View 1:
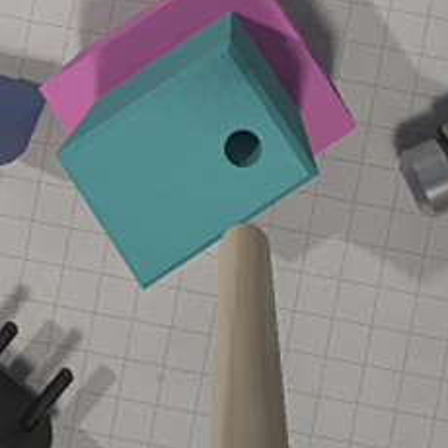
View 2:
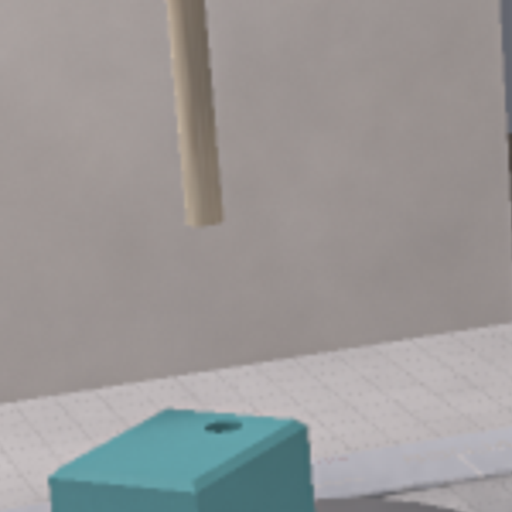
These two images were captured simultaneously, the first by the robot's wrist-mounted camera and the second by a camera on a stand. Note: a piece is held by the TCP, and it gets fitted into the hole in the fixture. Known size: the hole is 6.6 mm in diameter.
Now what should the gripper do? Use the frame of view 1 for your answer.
It's lined up and straight, so guide it straight in.
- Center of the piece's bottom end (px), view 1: [244, 248]
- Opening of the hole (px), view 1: [242, 148]
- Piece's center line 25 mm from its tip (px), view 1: [247, 392]
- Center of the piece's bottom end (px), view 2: [205, 221]
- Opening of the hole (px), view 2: [223, 426]
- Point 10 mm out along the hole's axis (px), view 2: [218, 369]
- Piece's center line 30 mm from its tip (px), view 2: [189, 39]
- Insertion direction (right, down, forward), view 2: [0.10, 0.95, 0.30]
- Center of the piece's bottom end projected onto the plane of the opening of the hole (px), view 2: [223, 426]
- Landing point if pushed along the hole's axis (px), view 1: [242, 148]
